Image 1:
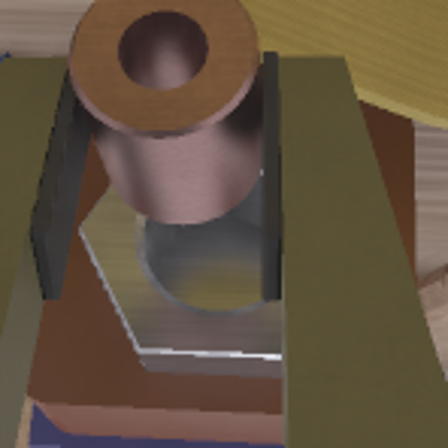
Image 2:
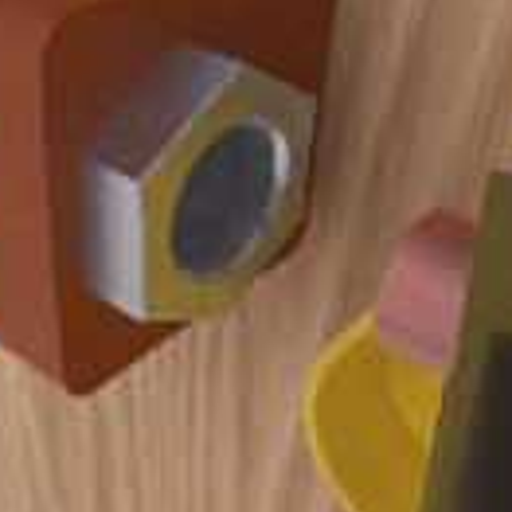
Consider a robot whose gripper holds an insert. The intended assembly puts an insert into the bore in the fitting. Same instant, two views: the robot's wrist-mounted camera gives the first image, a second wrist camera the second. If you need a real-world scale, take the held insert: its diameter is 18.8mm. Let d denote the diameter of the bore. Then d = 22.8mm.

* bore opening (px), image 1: [220, 233]
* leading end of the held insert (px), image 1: [184, 150]
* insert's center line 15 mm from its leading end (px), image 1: [171, 87]
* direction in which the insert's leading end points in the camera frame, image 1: [0.06, 0.38, 0.92]
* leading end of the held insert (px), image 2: [415, 278]
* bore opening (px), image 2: [232, 202]
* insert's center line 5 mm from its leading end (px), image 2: [450, 294]
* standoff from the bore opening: 31.6 mm
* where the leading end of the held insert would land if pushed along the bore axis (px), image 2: [224, 187]
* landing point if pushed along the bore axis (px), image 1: [197, 244]

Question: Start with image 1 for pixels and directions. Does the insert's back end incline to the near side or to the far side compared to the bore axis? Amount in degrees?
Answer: 0°

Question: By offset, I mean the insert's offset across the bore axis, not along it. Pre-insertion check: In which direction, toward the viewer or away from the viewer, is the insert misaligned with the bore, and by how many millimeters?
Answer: Toward the viewer, 1.4 mm

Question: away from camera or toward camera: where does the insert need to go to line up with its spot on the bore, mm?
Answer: away from camera, 1.4 mm

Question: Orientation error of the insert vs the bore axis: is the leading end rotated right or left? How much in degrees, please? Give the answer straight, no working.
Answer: 2° right

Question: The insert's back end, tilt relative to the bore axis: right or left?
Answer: left

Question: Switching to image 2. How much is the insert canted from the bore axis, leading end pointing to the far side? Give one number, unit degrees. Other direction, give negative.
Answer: 1
